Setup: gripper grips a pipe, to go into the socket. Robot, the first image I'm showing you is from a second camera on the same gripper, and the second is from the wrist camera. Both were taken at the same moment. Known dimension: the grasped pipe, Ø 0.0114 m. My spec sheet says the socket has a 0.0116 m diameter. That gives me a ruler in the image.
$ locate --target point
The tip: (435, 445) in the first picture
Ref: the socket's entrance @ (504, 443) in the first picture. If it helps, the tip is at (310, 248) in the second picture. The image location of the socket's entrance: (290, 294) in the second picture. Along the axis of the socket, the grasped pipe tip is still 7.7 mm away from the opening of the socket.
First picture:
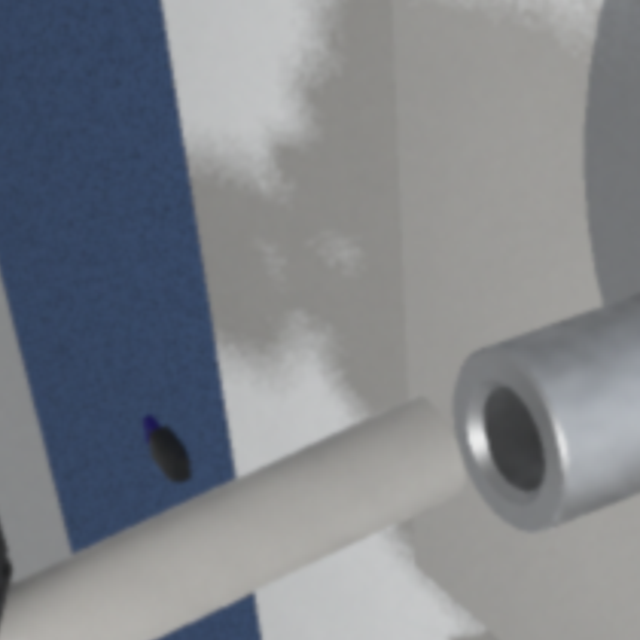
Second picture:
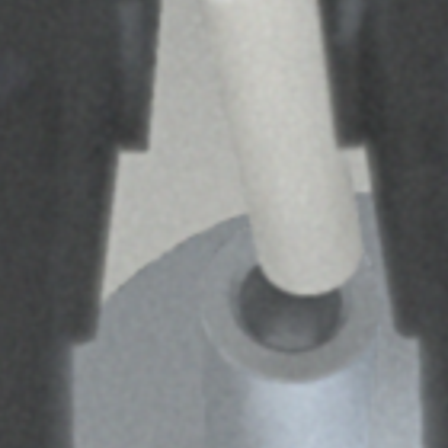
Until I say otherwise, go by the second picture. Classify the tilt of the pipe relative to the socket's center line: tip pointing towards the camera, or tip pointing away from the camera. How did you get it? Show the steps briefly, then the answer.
Tip at (310, 248)
30 mm back along its center line: (273, 62)
If it were straight, that would be at (317, 77)
The difference has a component of 14.7 px away from the camera
At about 8.38 px/mm, that's 14.7 / 8.38 = 1.8 mm
Its tail end leans asin(1.8 / 30) = 3° that way, so its tip points towards the camera
Answer: Towards
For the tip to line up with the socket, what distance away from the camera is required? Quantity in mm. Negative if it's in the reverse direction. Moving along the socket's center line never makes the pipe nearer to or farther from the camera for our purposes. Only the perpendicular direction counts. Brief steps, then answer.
The second picture: tip at (310, 248), socket at (290, 294)
The first picture: tip at (435, 445), socket at (504, 443)
Let g be the gap along the axis, d the offset away from the second picture's camera, and s the offset to the right in the second picture
s ≈ 2.0 mm
In the second picture it looks 4.9 mm out along the axis: 0.5 g + 0.87 d - 0.01 s = 4.9
In the first picture it looks 6.6 mm out along the axis: 0.86 g + 0.42 d - 0.28 s = 6.6
Solving: g = 7.7 mm, d = 1.2 mm
Answer: -1.2
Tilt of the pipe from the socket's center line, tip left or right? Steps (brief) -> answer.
Tip at (310, 248)
30 mm back along its center line: (273, 62)
If it were straight, that would be at (317, 77)
The difference has a component of 44.4 px left
At about 10.59 px/mm, that's 44.4 / 10.59 = 4.2 mm
Its tail end leans asin(4.2 / 30) = 8° that way, so its tip points right
Answer: Right
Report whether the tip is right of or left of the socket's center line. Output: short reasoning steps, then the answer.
Tip at (310, 248), socket at (290, 294)
Gap along the axis ≈ 7.7 mm
Pushed straight in, it lands at (308, 286)
Its miss has a component of 18.3 px right
Scale that way ≈ 8.96 px/mm
Offset = 18.3 / 8.96 = 2.0 mm
Answer: Right
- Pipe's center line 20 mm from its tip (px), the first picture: (266, 525)
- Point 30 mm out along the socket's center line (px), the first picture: (254, 536)
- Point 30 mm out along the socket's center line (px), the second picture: (293, 135)
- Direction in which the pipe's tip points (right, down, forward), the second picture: [0.16, 0.76, 0.64]
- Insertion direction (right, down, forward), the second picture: [0.02, 0.72, 0.69]
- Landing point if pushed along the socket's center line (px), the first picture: (498, 422)
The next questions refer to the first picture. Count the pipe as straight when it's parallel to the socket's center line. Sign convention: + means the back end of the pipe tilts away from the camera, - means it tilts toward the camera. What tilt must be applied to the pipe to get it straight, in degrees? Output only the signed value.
-7
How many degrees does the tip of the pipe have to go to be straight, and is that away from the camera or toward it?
7°, away from the camera
